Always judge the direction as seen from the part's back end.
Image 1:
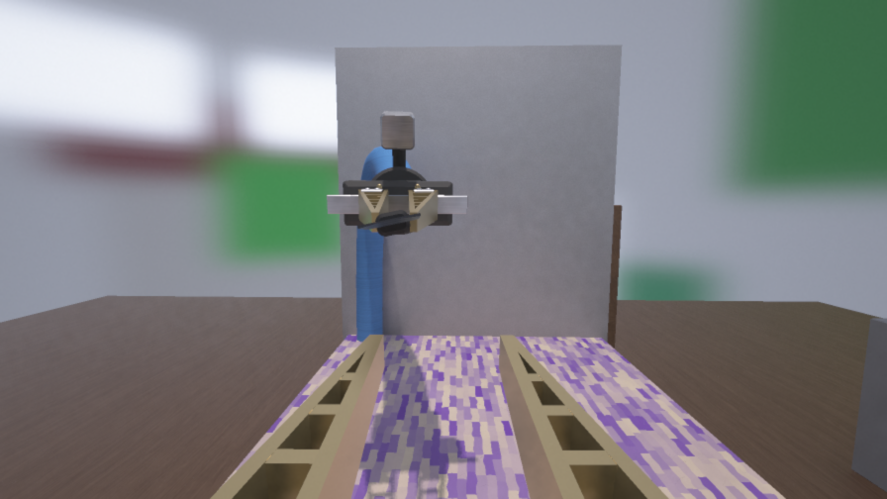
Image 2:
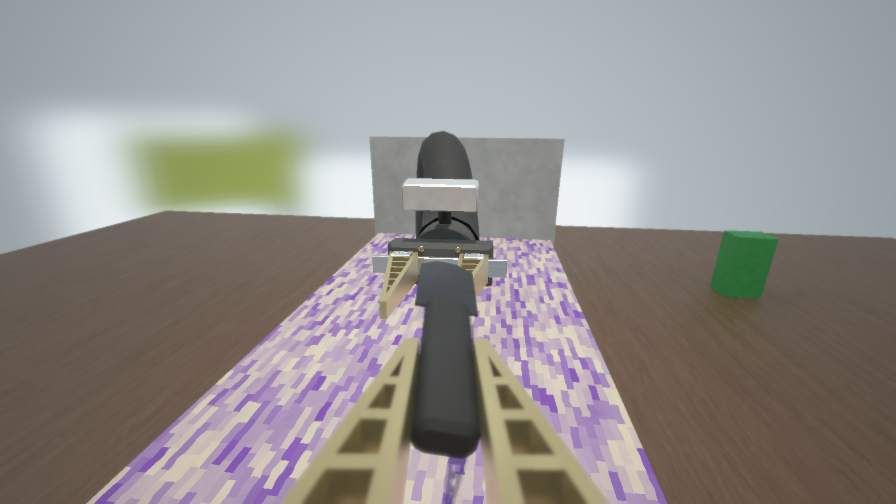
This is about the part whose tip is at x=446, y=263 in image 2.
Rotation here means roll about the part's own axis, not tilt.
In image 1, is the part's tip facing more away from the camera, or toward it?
toward
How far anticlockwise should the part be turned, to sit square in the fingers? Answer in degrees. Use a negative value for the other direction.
12
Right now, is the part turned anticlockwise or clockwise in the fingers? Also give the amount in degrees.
clockwise, 12°
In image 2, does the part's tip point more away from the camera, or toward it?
away
